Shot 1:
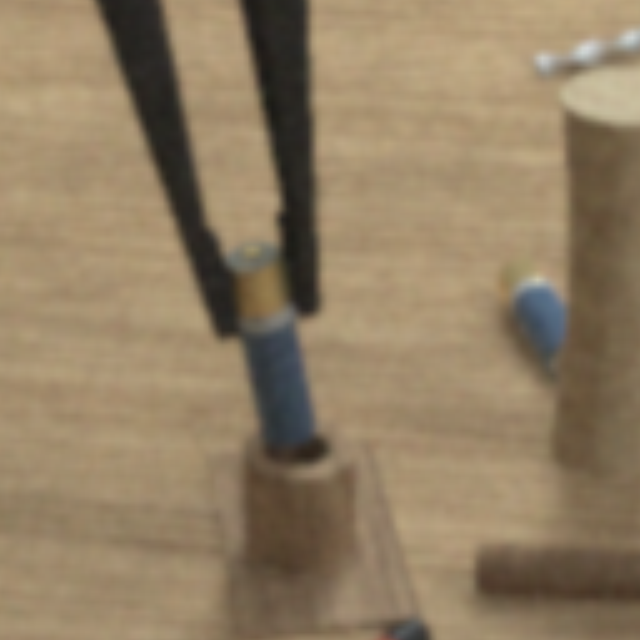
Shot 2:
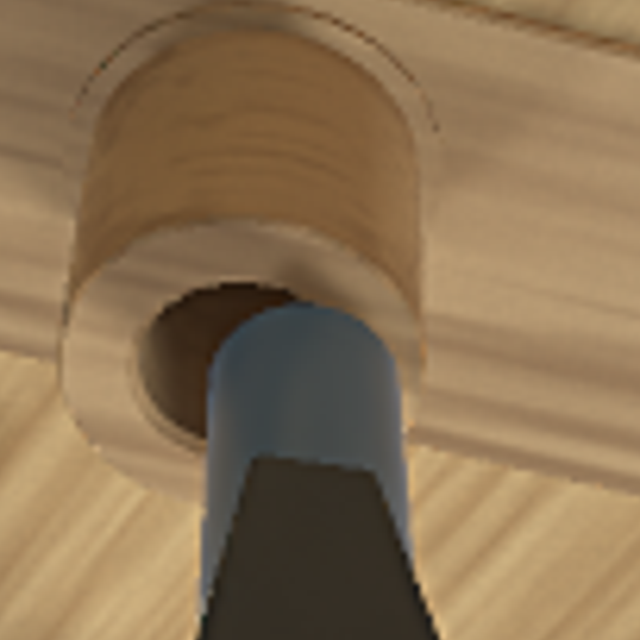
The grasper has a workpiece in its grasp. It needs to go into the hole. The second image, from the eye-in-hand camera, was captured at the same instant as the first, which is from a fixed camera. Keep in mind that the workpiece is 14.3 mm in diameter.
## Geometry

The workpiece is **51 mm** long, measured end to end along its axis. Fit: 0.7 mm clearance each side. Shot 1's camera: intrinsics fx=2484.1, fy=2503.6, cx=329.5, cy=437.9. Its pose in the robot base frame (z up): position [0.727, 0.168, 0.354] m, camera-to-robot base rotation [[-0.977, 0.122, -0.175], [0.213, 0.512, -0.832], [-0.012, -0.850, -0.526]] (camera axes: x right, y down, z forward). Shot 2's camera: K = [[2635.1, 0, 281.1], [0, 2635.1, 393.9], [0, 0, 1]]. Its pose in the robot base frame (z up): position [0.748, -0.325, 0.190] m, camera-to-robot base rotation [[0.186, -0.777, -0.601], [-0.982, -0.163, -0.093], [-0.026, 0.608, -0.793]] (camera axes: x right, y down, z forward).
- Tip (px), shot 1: (288, 430)
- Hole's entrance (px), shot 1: (298, 448)
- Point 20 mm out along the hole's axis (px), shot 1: (296, 377)
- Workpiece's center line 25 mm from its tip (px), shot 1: (270, 345)
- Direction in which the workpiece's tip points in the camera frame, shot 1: [0.16, 0.82, 0.55]
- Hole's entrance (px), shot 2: (240, 373)
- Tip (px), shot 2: (304, 386)
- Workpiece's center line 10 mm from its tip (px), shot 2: (305, 453)
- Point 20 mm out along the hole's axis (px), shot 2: (229, 545)
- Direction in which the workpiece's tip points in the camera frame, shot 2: [0.00, -0.48, 0.88]
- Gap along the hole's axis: 2.3 mm
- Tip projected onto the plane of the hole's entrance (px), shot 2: (304, 368)
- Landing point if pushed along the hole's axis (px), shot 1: (288, 439)

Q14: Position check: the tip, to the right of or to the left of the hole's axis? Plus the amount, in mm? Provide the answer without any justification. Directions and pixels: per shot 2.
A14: 4.8 mm right

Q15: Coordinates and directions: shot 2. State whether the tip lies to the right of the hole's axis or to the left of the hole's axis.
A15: Right

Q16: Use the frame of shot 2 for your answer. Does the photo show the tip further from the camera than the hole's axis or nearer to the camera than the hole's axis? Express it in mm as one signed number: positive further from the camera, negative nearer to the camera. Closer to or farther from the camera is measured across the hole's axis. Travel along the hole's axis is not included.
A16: -0.7

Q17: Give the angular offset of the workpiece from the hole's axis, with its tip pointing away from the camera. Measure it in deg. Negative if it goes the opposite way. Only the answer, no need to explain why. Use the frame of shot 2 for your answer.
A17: 9

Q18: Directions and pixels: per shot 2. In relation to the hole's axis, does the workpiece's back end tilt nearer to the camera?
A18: Yes
